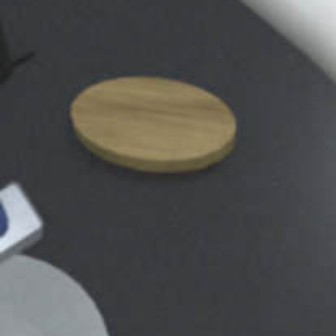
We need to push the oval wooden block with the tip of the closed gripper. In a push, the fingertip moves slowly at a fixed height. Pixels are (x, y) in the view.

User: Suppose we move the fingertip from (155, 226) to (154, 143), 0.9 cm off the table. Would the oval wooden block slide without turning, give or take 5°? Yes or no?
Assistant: Yes
